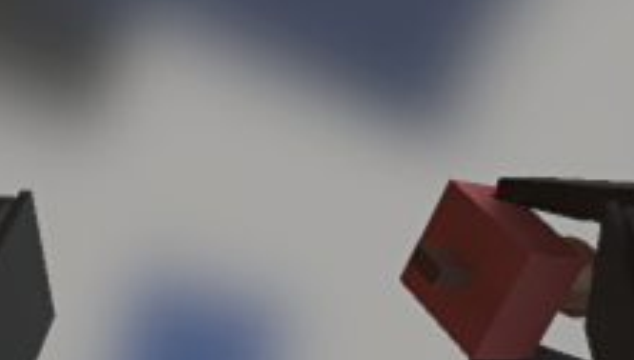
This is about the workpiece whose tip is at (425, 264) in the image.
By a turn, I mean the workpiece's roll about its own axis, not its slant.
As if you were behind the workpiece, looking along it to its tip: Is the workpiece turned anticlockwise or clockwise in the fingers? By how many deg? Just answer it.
Anticlockwise, 20°
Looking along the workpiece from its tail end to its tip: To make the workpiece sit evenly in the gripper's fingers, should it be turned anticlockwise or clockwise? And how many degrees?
Clockwise, 20°
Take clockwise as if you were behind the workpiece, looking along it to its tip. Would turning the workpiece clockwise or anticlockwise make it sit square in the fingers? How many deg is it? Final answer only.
Clockwise, 20°
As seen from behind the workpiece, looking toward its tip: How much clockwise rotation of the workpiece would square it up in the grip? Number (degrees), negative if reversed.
+20
